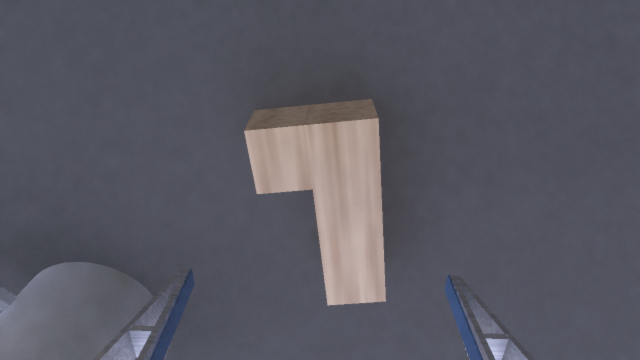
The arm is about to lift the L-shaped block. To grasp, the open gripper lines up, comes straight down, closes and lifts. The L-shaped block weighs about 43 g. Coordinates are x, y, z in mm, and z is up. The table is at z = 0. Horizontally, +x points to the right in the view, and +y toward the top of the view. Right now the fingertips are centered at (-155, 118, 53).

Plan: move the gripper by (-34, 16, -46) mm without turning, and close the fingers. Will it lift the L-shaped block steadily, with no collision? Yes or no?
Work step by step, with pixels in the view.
Open fingertips: (141, 176) and (345, 181)
Their height above the table: 7 mm
Way in: a finger hits the L-shaped block at (349, 193).
Answer: No

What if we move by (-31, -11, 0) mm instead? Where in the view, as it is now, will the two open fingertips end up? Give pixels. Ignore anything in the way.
(114, 299) and (357, 304)

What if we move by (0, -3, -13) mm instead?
(204, 260) and (435, 265)
